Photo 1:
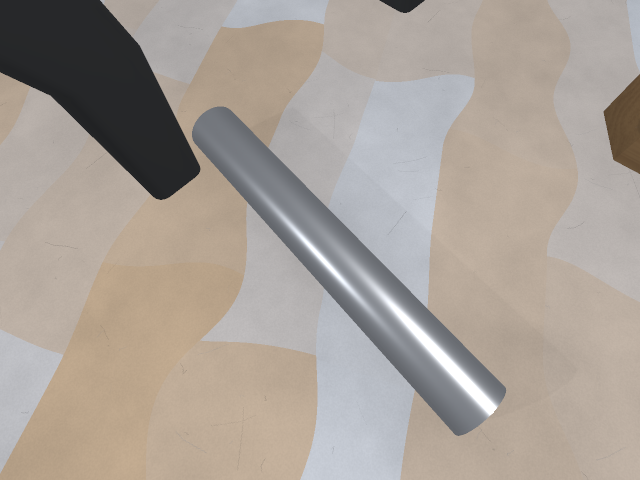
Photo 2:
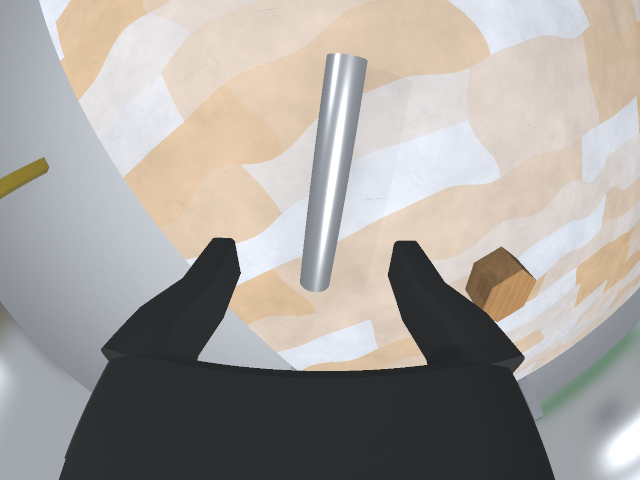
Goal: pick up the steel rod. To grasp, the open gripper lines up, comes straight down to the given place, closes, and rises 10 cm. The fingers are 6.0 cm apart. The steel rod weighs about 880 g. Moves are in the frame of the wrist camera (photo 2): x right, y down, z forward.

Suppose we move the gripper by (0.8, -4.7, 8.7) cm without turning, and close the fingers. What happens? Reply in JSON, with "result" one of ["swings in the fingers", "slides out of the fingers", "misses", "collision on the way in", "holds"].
{"result": "slides out of the fingers"}
